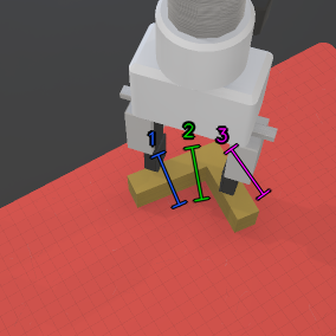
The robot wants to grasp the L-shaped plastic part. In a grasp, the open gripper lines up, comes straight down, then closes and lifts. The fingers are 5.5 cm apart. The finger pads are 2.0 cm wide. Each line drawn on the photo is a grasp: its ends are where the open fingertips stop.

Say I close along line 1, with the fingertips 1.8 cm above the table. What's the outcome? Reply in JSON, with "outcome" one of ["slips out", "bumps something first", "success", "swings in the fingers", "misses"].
{"outcome": "success"}
